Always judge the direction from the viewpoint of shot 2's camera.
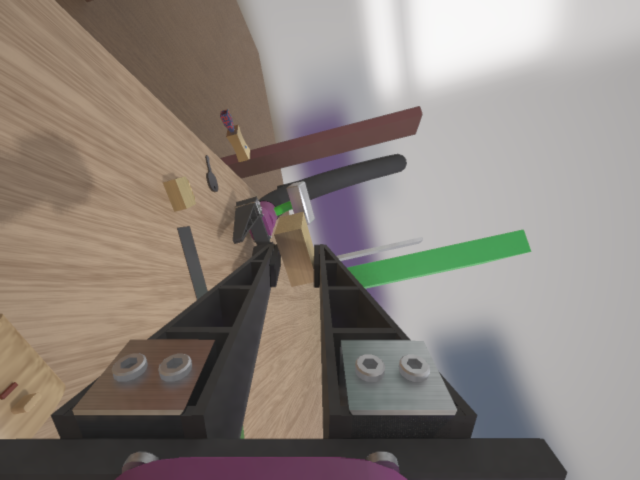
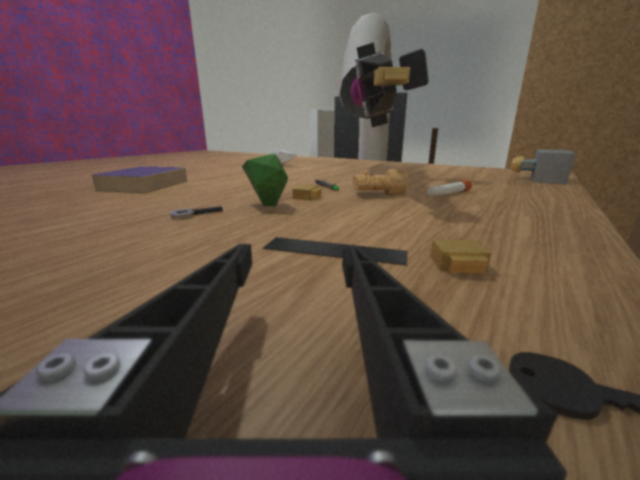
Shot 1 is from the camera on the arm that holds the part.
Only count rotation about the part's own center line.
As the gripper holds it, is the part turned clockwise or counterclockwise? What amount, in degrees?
15 deg clockwise

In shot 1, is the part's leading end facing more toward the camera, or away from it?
away

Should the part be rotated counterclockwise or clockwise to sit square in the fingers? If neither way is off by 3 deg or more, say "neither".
counterclockwise
